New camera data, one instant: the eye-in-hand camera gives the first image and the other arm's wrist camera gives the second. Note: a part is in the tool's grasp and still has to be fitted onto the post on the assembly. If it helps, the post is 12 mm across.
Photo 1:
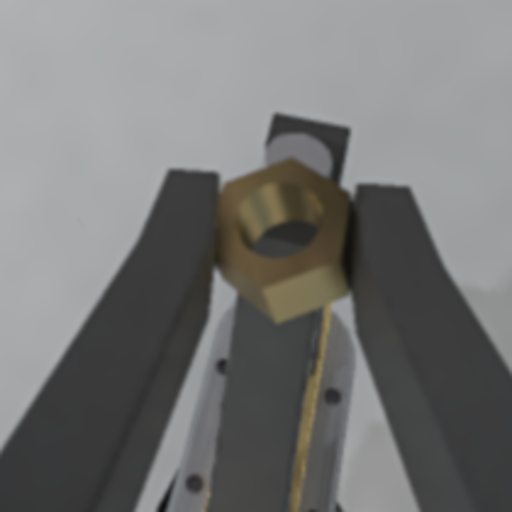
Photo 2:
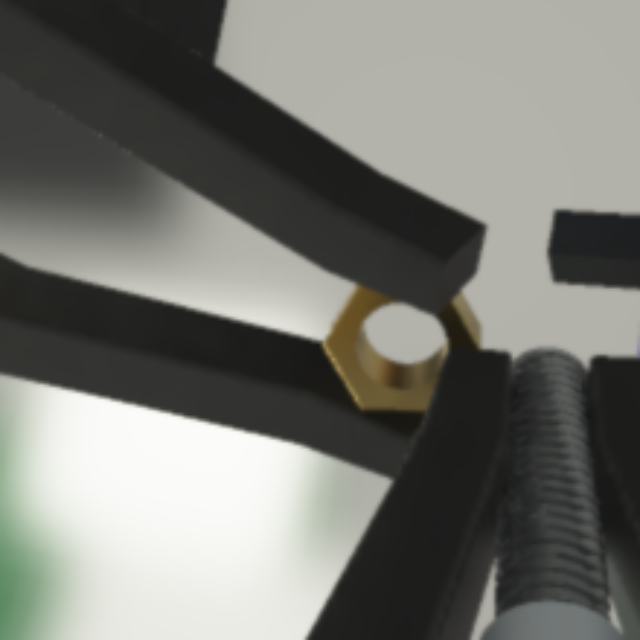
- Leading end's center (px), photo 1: [291, 255]
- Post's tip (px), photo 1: [297, 159]
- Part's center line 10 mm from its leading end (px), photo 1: [278, 219]
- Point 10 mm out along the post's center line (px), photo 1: [301, 122]
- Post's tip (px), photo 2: [547, 381]
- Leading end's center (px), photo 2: [401, 346]
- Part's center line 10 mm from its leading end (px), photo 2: [406, 323]
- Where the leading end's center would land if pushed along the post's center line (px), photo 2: [399, 357]
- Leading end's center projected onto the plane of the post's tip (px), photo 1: [290, 264]
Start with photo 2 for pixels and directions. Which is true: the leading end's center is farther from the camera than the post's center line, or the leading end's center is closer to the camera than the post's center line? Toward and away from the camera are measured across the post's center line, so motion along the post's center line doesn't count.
Closer
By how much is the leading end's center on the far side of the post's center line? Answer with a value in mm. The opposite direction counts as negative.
-1.3
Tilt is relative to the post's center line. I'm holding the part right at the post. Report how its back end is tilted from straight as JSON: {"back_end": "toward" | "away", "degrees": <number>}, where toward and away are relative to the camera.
{"back_end": "away", "degrees": 14.3}
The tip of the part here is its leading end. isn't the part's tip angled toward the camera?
yes
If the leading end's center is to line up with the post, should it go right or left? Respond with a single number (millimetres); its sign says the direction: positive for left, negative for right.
-20.3
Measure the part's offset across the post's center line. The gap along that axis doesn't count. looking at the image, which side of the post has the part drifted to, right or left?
left
